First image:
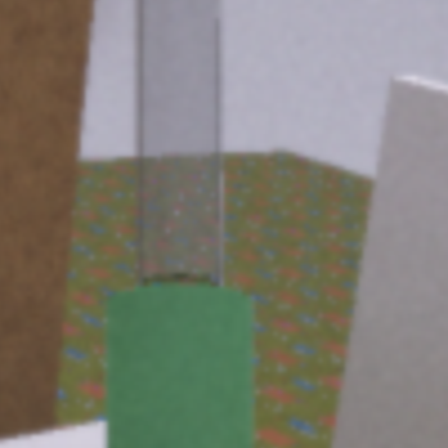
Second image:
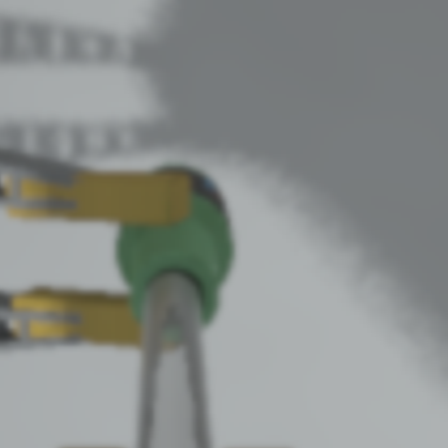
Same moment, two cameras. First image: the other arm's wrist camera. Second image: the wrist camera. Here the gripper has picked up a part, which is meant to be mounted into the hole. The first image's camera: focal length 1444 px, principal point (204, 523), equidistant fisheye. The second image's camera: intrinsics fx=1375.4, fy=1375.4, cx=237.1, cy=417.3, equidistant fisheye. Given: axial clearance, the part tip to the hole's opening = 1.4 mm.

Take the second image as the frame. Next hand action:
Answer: It's lined up and straight, so push it straight in.
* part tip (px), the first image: (179, 284)
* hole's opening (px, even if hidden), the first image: (179, 299)
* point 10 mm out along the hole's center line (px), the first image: (178, 204)
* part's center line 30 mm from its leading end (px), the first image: (178, 11)
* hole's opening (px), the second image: (174, 297)
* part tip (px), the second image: (171, 300)
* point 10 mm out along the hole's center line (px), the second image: (174, 313)
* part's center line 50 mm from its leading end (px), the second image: (173, 398)
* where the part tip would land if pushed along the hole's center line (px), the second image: (171, 298)
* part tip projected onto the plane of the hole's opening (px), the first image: (179, 298)
